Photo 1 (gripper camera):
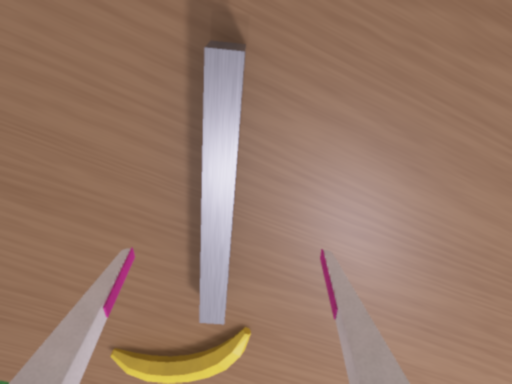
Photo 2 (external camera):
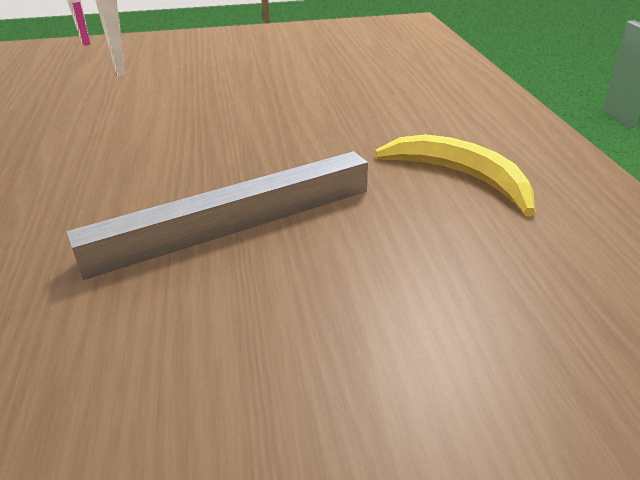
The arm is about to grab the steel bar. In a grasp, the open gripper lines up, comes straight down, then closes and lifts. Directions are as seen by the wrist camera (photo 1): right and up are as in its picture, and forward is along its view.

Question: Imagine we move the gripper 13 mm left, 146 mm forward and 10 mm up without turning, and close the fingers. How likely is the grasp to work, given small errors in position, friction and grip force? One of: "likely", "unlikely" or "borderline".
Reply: likely
